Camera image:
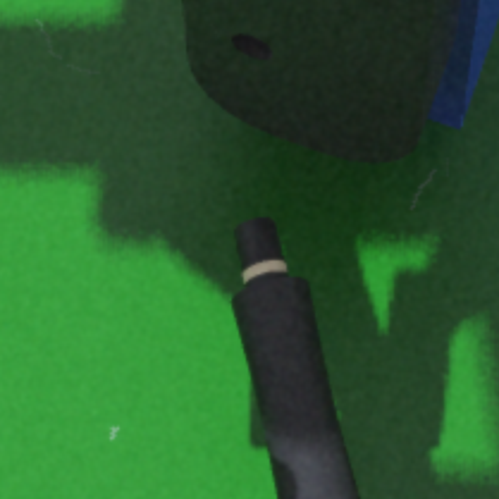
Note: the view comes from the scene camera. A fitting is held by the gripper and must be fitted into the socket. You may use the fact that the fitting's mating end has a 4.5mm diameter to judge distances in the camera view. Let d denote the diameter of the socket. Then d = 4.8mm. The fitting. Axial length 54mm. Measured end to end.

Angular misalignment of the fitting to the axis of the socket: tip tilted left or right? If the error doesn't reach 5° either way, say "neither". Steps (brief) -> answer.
Tip at (254,226)
20 mm back along its center line: (300,421)
If it were straight, that would be at (178,411)
The difference has a component of 116.3 px right
At about 10.42 px/mm, that's 116.3 / 10.42 = 11.2 mm
Its tail end leans asin(11.2 / 20) = 34° that way, so its tip points left
So: Left

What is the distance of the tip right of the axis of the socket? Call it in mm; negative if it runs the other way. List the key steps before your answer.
Tip at (254,226), socket at (252,46)
Gap along the axis ≈ 18.3 mm
Pushed straight in, it lands at (315,77)
Its miss has a component of 69.9 px right
Scale that way ≈ 9.14 px/mm
Offset = 69.9 / 9.14 = 7.6 mm
So: 7.6
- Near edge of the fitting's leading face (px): (257,217)
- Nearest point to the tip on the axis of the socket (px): (187,194)
